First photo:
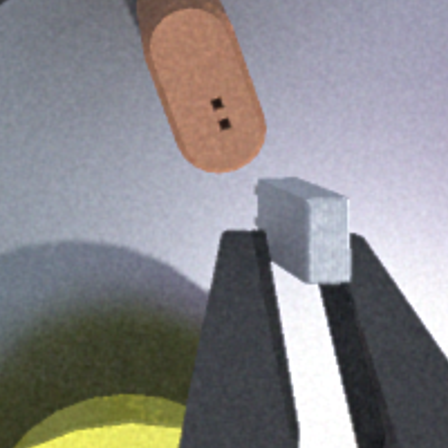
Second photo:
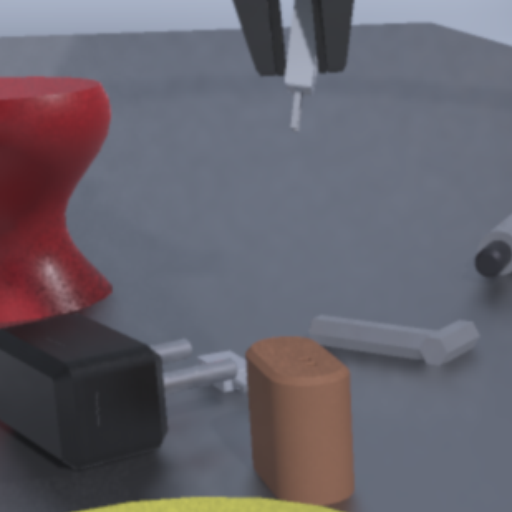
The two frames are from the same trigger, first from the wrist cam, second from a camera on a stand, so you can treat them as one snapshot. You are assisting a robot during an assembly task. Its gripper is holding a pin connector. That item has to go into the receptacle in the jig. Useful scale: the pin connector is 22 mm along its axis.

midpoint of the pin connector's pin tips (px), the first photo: (258, 205)
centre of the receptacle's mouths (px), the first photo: (220, 113)
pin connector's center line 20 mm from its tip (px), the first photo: (321, 237)
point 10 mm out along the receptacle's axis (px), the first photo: (229, 138)
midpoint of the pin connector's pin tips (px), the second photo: (294, 129)
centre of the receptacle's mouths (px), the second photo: (308, 361)
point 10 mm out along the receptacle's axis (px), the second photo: (305, 306)
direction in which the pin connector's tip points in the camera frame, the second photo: [-0.12, 0.99, 0.05]
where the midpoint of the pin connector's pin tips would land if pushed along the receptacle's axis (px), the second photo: (306, 355)
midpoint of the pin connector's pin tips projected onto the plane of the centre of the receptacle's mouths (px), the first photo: (218, 90)

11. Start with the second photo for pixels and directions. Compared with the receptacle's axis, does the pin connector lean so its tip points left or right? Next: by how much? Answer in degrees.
left, 10 degrees

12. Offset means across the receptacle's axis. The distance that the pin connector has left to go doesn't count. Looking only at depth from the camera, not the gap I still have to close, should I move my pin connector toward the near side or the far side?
Toward the near side.

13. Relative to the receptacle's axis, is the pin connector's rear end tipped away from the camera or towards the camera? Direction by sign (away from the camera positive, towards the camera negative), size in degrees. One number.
+16

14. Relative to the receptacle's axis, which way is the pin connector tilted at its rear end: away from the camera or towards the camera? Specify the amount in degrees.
away, 16 degrees

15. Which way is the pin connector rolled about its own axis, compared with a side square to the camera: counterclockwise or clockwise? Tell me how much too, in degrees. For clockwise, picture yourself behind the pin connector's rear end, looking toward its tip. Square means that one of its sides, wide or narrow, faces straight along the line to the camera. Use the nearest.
Hard to tell from this view: probably between 10 degrees clockwise and 19 degrees counterclockwise. I'd look again from closer, or from another side.

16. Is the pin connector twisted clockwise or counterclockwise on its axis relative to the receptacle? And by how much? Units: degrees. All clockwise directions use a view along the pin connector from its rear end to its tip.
clockwise, 21 degrees

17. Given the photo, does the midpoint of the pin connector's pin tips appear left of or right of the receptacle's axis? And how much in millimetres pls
left, 0.3 mm
